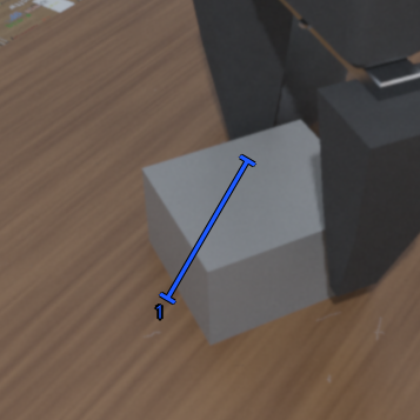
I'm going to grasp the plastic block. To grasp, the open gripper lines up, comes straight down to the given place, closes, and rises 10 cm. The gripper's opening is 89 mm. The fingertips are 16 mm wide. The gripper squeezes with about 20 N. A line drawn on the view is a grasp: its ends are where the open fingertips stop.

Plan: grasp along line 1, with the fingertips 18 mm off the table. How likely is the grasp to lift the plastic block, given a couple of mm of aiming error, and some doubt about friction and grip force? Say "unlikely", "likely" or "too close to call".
unlikely
